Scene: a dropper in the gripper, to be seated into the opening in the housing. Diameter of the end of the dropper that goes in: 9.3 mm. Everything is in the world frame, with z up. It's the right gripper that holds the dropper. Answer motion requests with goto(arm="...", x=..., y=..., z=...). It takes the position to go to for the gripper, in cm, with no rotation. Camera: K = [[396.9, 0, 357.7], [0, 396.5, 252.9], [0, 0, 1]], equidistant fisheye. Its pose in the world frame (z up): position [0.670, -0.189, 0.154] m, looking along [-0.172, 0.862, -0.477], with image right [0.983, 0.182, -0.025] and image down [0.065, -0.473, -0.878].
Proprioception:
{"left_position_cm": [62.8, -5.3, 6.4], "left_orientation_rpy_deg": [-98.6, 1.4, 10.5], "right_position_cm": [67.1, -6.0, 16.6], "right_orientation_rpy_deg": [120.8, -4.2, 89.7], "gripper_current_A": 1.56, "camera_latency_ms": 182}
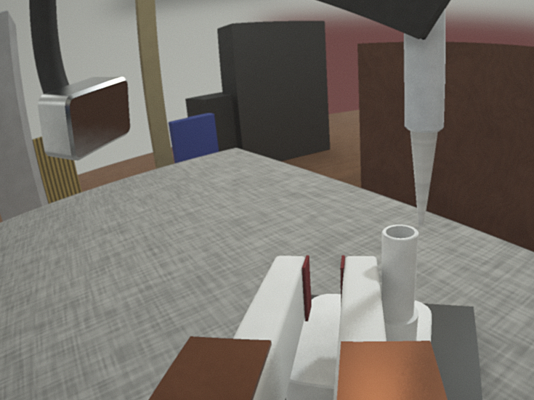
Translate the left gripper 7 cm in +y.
goto(arm="left", x=62.8, y=1.7, z=6.4)
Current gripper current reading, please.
1.56 A
